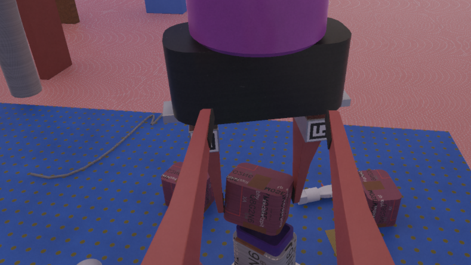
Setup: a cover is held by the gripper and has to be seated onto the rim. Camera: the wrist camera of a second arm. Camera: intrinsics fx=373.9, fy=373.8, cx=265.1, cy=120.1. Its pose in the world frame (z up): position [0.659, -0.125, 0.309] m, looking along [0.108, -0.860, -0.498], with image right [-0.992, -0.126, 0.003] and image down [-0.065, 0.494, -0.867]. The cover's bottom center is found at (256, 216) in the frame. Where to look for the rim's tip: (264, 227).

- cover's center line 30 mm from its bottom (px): (260, 182)
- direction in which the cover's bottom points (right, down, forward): [-0.10, 0.92, 0.38]
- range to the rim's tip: 29.9 cm
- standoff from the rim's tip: 7.3 mm
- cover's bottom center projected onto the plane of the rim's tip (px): (256, 223)
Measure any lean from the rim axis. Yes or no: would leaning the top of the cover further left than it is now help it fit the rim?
yes
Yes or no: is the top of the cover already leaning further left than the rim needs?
no
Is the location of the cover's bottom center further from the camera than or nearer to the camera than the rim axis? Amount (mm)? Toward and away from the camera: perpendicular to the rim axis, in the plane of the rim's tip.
further, 4.7 mm
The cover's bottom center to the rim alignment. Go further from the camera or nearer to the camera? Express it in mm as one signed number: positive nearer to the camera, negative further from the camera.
+4.7
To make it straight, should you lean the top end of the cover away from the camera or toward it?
toward
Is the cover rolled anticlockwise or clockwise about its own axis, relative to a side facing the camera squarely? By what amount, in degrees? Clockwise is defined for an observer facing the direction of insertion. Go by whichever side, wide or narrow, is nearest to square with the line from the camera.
clockwise, 18°
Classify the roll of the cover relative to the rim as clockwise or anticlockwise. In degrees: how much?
anticlockwise, 12°
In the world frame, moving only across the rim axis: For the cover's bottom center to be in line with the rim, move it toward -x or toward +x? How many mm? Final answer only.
-x, 7.1 mm
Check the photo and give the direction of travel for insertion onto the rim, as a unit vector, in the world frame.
[0.00, 0.00, -1.00]
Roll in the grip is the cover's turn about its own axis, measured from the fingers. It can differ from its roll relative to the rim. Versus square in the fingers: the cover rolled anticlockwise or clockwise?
clockwise
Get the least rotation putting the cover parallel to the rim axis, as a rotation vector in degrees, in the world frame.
[-8, 5, 0]
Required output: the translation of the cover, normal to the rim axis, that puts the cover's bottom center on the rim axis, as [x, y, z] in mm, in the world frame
[-7.1, 3.7, 0.0]
